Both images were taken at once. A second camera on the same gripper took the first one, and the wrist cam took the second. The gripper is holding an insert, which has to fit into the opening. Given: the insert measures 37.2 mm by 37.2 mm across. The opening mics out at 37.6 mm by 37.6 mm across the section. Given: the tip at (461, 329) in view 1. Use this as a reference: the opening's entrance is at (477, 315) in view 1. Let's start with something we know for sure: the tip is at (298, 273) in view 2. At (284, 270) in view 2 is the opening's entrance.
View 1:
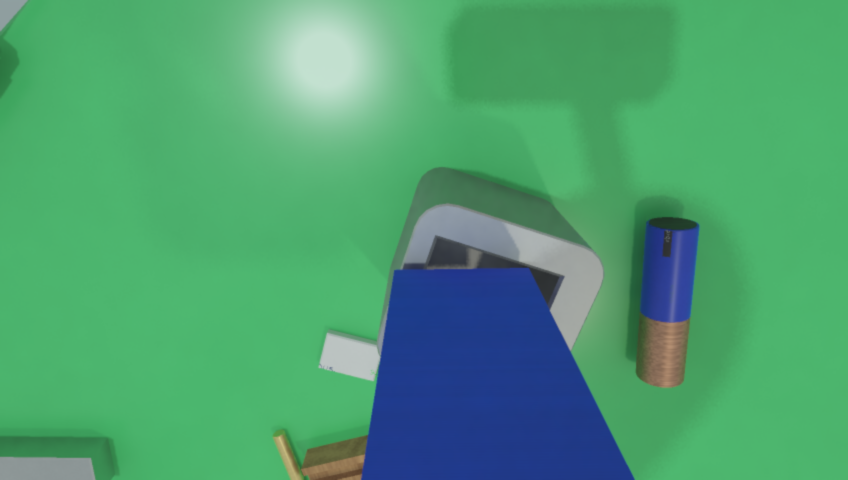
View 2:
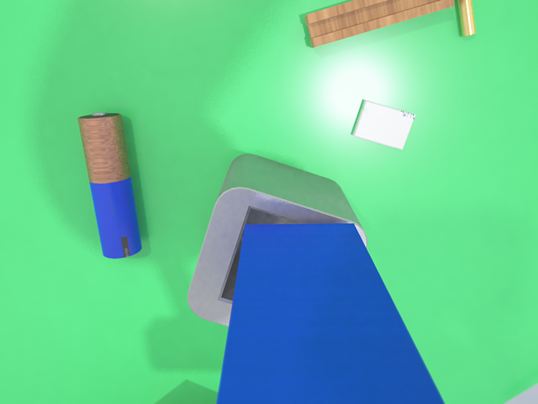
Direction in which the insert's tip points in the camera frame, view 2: [0.00, -0.30, 0.95]
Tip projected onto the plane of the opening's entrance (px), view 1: (459, 320)
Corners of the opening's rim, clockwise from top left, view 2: (250, 208), (350, 240), (314, 326), (220, 298)
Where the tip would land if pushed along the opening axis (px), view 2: (298, 265)
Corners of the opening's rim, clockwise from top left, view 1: (437, 239), (560, 277), (513, 385), (397, 351)
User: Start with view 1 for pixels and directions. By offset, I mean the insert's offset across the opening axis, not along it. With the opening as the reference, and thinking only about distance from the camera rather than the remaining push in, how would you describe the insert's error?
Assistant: Further from the camera than the target
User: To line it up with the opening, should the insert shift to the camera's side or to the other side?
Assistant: the camera's side
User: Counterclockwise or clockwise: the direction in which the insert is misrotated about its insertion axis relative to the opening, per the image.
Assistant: counterclockwise
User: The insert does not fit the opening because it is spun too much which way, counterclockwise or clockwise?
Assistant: counterclockwise
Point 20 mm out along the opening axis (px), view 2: (285, 297)
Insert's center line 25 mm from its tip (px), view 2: (303, 311)
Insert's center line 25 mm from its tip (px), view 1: (467, 376)
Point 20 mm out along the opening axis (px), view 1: (484, 348)
